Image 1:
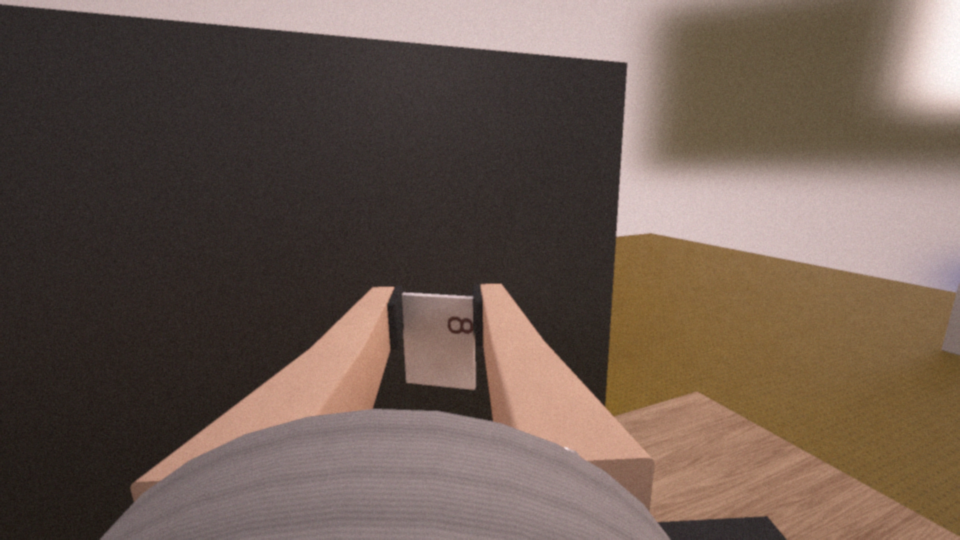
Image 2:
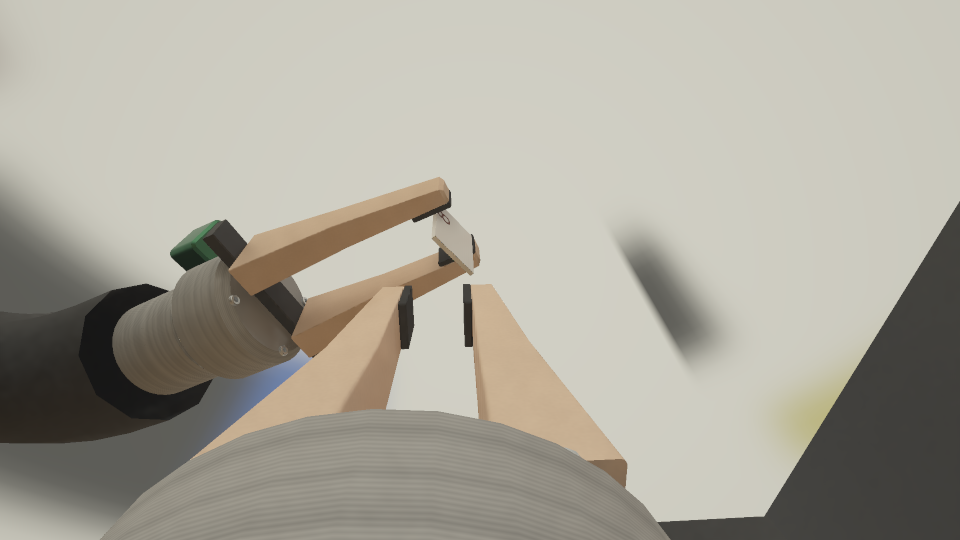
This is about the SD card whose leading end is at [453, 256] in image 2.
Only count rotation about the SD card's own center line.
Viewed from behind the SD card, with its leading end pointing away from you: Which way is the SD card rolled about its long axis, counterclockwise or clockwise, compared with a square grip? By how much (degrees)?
clockwise, 16°
